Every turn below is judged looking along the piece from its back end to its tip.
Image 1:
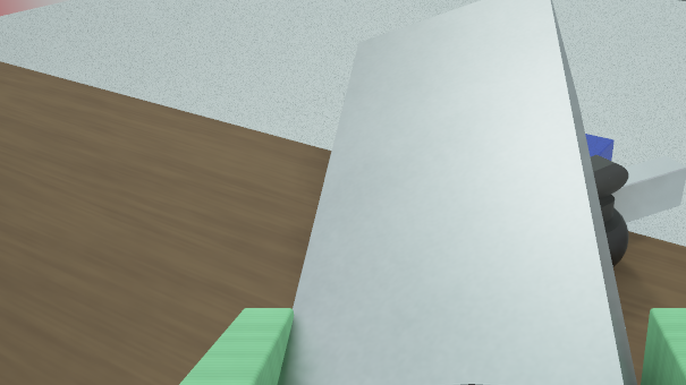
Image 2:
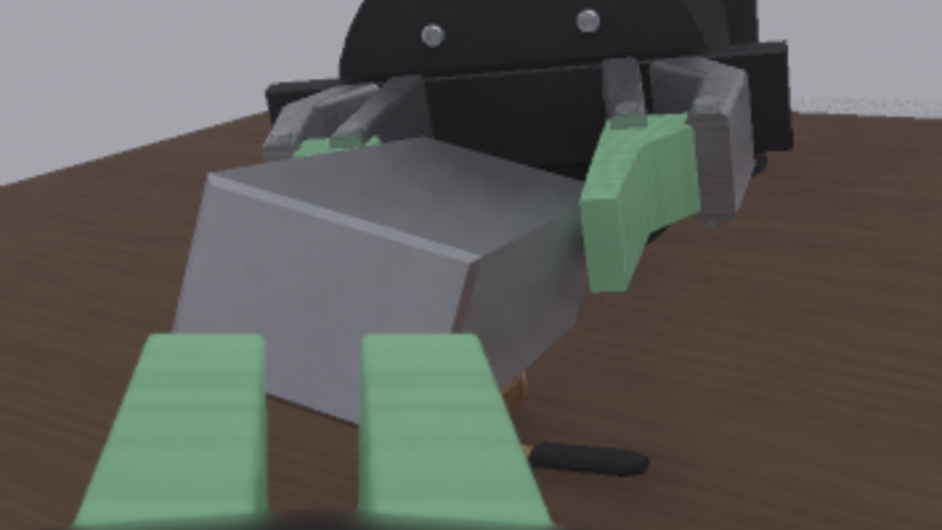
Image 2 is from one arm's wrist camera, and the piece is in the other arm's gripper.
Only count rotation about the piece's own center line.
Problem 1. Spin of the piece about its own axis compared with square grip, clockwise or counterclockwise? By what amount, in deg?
19.1 degrees counterclockwise

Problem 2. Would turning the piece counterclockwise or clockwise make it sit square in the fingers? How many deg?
19.1 degrees clockwise
